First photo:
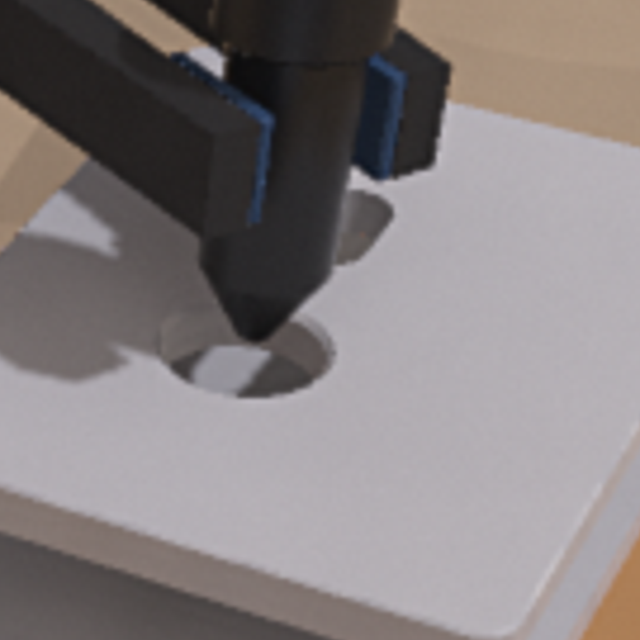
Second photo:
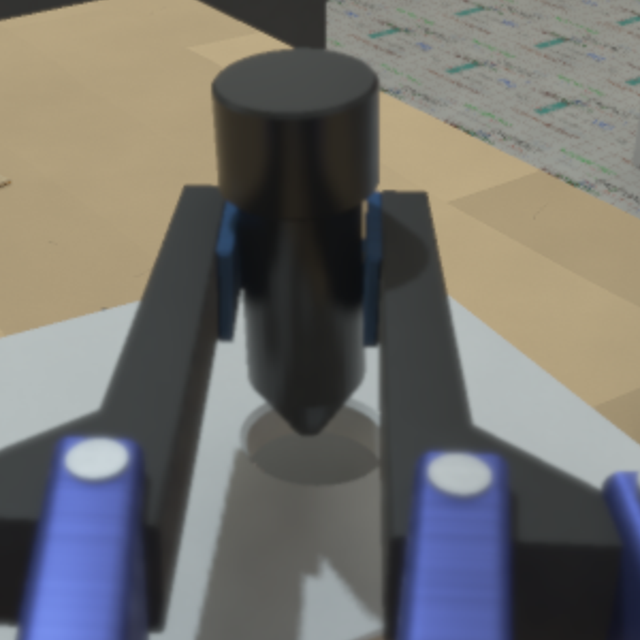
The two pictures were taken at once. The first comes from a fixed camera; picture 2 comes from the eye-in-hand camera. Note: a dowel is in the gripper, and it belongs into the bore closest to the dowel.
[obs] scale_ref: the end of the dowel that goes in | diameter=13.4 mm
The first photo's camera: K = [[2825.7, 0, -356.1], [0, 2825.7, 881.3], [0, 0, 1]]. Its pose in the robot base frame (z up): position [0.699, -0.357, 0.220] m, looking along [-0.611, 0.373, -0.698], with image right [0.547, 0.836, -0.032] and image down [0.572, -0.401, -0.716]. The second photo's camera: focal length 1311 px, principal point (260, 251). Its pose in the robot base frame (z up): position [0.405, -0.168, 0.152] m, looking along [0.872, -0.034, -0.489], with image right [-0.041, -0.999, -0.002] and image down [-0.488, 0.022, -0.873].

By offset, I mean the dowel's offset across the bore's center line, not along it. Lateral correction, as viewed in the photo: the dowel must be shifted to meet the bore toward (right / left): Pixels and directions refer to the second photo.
Right
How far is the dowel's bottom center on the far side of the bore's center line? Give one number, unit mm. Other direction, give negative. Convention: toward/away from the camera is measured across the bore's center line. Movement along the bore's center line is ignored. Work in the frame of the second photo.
0.1
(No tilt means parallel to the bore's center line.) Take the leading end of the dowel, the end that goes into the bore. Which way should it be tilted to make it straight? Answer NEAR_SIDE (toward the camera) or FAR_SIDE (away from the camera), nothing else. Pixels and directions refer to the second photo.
NEAR_SIDE
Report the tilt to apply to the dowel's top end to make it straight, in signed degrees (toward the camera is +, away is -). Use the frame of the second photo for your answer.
-2°
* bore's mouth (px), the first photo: (244, 346)
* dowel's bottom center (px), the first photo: (253, 333)
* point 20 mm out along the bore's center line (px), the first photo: (269, 169)
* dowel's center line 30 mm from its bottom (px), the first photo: (298, 50)
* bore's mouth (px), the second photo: (315, 436)
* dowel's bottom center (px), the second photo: (308, 427)
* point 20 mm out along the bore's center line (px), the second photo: (319, 289)
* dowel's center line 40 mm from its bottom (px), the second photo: (296, 113)
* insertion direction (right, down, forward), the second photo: [0.00, 0.87, 0.49]
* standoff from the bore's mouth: 1.3 mm
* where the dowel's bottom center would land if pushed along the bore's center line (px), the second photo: (308, 436)
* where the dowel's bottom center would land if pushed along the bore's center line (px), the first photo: (252, 344)
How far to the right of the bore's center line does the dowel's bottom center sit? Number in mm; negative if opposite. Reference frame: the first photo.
0.7
